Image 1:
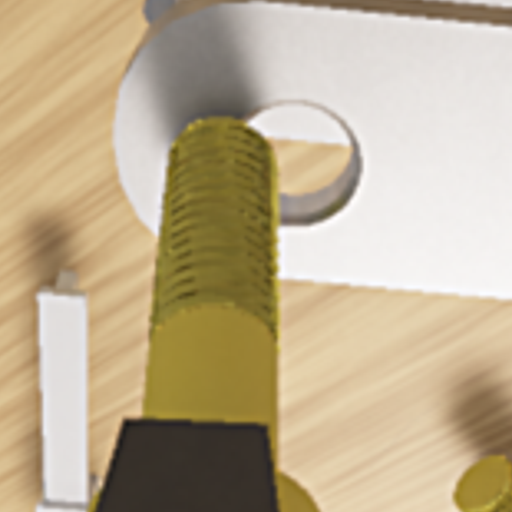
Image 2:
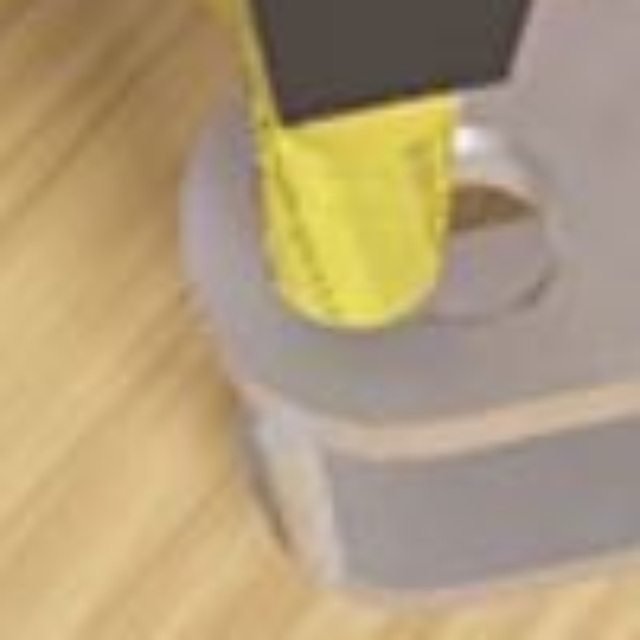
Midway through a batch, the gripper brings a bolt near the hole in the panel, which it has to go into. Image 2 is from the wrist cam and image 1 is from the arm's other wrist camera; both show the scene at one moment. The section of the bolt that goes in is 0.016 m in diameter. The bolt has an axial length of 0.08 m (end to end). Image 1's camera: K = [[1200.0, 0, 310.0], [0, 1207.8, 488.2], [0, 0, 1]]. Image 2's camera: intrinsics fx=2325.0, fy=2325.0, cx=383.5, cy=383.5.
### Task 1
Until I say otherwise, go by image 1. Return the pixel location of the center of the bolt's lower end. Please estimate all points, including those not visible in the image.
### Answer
[222, 164]

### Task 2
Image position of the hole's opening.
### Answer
[293, 166]

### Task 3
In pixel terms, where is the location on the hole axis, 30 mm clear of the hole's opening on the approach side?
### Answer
[288, 282]

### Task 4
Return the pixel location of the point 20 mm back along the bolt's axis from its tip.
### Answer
[218, 255]

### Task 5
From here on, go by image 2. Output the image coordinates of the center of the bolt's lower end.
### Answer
[355, 245]

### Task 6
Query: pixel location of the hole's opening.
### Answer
[464, 225]

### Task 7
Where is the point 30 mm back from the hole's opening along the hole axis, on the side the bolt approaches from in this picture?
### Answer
[454, 48]

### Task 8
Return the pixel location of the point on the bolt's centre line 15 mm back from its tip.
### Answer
[355, 182]

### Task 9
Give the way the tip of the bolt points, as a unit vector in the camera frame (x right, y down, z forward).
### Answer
[-0.01, 0.29, 0.96]

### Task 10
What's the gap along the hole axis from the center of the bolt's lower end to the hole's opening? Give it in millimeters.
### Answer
1 mm

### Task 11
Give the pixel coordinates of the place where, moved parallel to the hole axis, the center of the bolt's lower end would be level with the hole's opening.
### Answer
[356, 251]

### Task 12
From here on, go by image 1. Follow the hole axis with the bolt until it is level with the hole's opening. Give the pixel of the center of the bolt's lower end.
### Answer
[223, 161]

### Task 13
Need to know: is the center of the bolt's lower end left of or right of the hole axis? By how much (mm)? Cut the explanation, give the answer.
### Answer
10 mm left

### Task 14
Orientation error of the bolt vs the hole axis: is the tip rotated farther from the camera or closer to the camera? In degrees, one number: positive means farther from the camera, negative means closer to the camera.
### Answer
-6.9

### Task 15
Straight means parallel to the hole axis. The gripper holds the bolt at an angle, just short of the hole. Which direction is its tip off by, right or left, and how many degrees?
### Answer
Left, 2.6 degrees

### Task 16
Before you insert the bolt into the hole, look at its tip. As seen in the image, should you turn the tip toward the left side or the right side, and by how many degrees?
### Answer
The right side, 2.6 degrees
